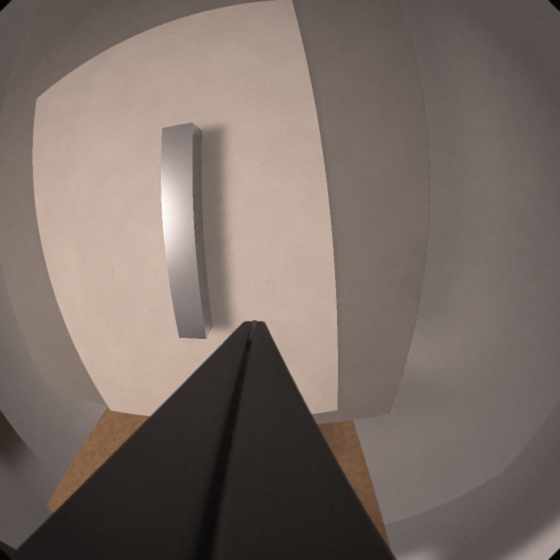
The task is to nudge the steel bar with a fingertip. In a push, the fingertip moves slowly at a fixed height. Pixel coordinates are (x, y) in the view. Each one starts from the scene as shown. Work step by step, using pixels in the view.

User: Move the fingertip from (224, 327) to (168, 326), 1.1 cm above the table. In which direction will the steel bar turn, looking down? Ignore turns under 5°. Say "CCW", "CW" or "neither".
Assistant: Center of mass: (184, 235)
Looking along the push, its line passes 10.4 cm left of the center of mass.
Pushing on the left turns it clockwise.
Answer: CW

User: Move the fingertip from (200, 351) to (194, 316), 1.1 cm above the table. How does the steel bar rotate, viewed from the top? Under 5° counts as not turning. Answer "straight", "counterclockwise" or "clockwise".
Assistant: Center of mass: (184, 235)
Looking along the push, its line passes 0.1 cm left of the center of mass.
That leaves almost no lever to turn it.
Answer: straight
